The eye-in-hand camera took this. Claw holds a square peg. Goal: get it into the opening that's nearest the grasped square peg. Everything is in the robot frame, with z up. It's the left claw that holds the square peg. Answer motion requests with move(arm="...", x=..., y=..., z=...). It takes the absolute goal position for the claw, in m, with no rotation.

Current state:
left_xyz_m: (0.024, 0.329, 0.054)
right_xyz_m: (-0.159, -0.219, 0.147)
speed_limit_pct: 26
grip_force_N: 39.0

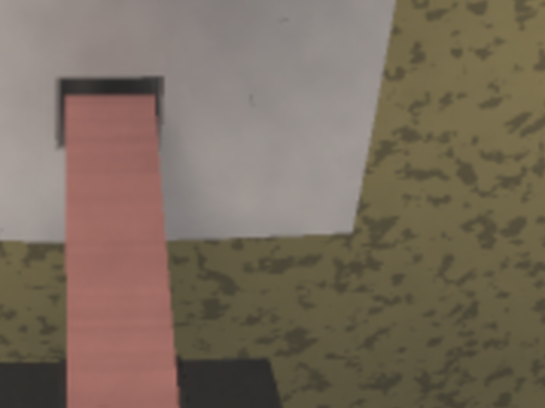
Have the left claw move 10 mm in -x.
move(arm="left", x=0.014, y=0.329, z=0.054)
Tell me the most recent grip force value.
39.0 N
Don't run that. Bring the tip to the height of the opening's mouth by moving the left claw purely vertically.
move(arm="left", x=0.024, y=0.329, z=0.053)
